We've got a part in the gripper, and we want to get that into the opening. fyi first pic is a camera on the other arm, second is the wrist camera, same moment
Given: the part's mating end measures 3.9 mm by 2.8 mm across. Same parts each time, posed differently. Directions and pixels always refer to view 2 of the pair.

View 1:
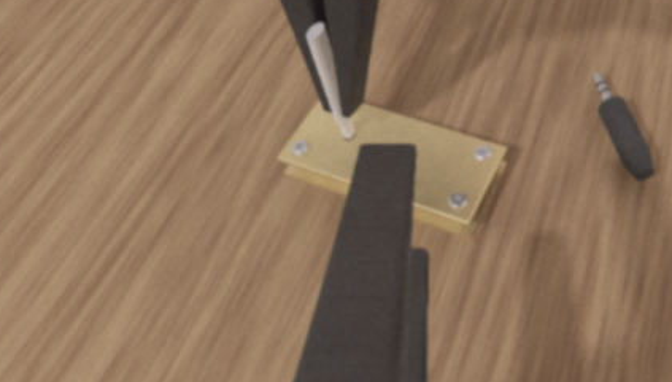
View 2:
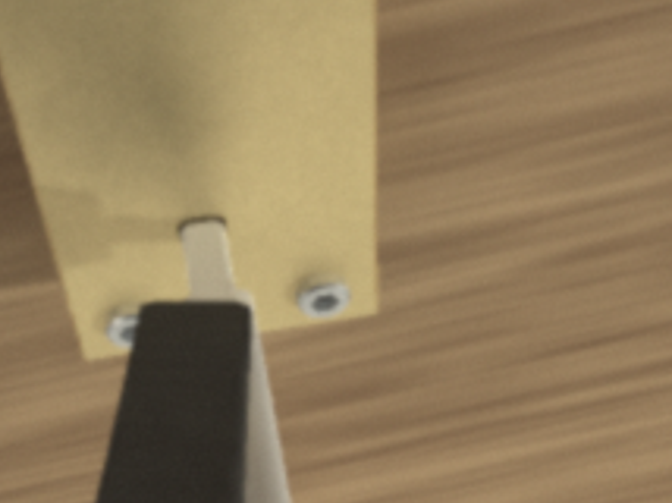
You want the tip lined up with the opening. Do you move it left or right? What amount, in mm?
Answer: 0.0 mm

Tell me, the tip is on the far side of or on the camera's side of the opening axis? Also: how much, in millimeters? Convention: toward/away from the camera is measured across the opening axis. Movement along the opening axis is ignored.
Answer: 0.0 mm

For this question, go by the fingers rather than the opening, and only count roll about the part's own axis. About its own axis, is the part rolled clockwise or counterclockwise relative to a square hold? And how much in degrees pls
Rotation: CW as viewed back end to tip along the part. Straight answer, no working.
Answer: 0 degrees

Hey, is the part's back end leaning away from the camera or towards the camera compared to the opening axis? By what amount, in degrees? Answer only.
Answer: 0 degrees

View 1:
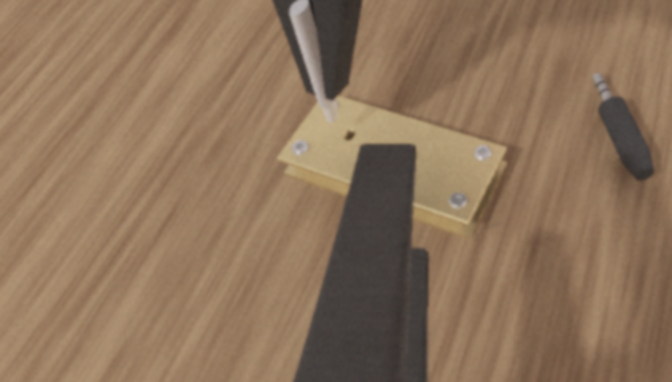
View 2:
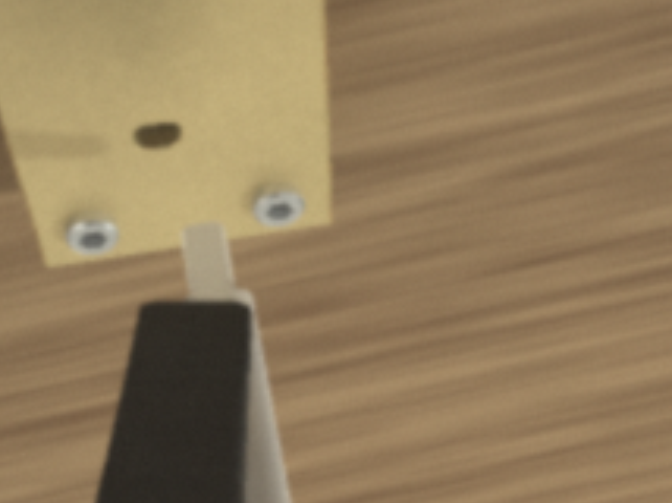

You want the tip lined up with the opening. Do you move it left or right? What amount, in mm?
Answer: left, 2.6 mm

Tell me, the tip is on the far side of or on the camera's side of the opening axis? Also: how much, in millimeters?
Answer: far side, 1.9 mm

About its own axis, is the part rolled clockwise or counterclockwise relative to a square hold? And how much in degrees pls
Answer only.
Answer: 0 degrees

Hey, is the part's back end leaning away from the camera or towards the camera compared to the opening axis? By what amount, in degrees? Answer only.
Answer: towards, 2 degrees

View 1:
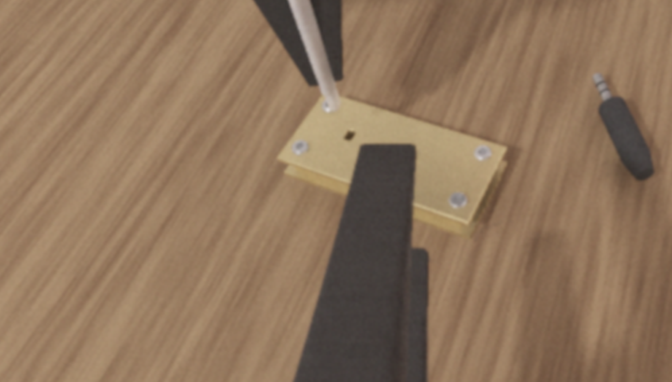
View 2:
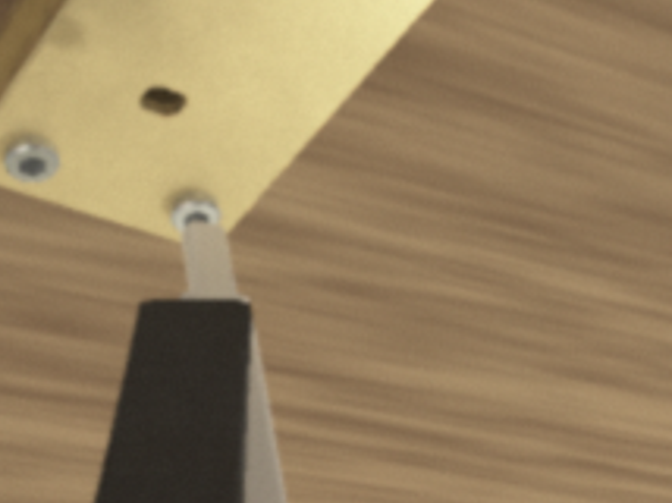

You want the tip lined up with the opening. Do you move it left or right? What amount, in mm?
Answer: left, 1.7 mm

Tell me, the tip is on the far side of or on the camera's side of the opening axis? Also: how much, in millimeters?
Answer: far side, 1.1 mm

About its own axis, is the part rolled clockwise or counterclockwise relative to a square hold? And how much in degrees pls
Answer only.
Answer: clockwise, 26 degrees

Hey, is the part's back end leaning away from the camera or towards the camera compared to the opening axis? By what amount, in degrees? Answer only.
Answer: 0 degrees

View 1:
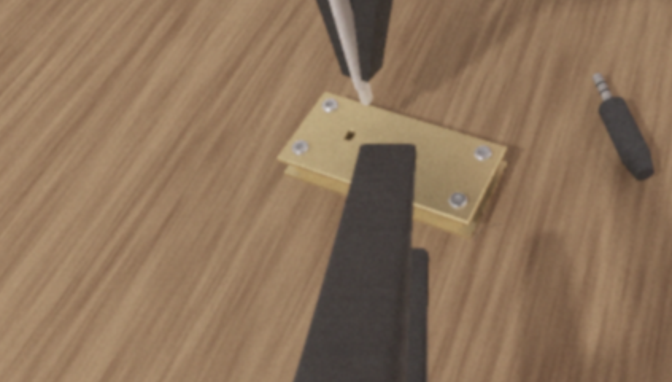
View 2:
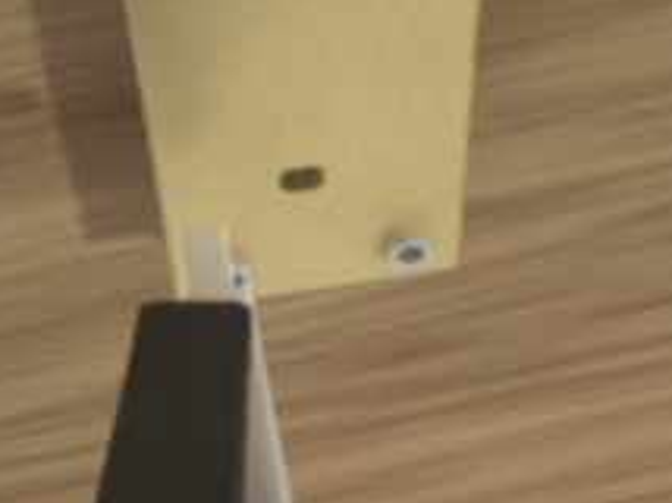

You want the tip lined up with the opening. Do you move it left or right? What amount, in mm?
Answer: right, 9.7 mm

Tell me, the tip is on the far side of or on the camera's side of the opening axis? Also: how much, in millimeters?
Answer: camera's side, 3.0 mm

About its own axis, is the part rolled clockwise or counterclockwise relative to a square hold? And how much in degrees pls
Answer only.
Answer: 0 degrees

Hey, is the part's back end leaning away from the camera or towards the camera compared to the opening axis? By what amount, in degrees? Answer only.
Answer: 0 degrees

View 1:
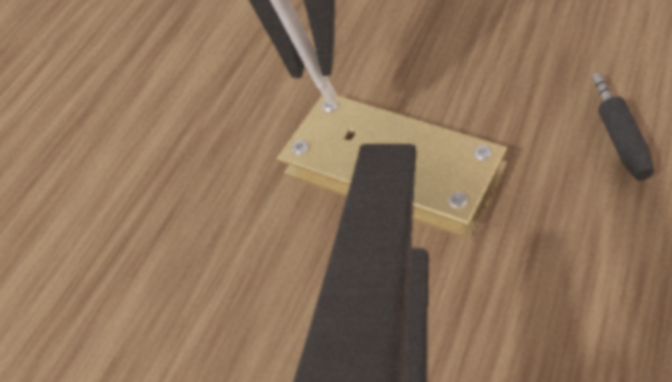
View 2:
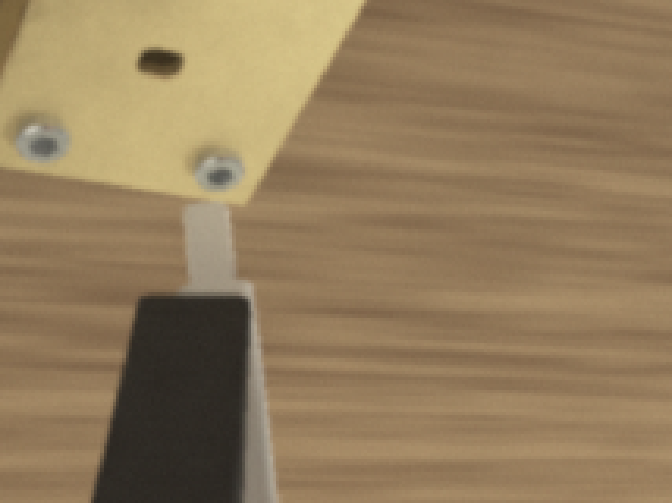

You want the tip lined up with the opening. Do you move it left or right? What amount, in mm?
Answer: left, 1.3 mm

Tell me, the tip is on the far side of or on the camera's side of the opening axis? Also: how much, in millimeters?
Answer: far side, 1.3 mm

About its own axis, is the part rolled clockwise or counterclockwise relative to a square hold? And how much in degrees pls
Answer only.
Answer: 0 degrees

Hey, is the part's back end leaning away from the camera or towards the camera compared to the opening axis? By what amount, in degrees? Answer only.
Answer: away, 9 degrees

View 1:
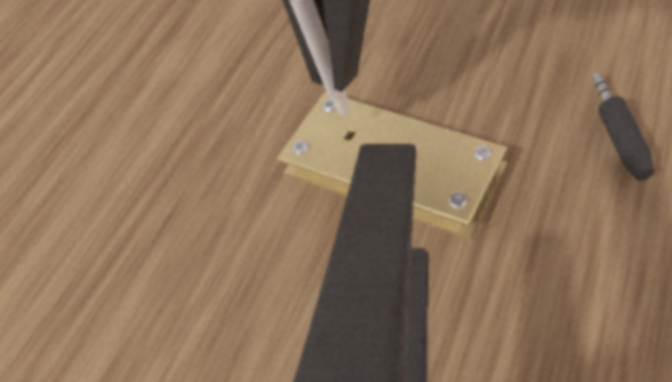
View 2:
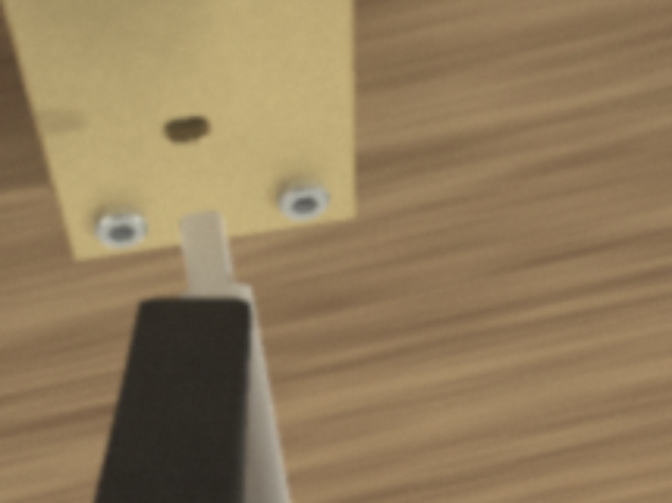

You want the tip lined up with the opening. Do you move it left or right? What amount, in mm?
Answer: right, 0.1 mm

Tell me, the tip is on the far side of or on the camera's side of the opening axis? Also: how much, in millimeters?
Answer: camera's side, 1.2 mm

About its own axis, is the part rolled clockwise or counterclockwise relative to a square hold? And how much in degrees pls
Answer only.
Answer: 0 degrees

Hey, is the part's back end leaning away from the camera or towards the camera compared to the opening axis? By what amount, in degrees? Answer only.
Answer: away, 3 degrees
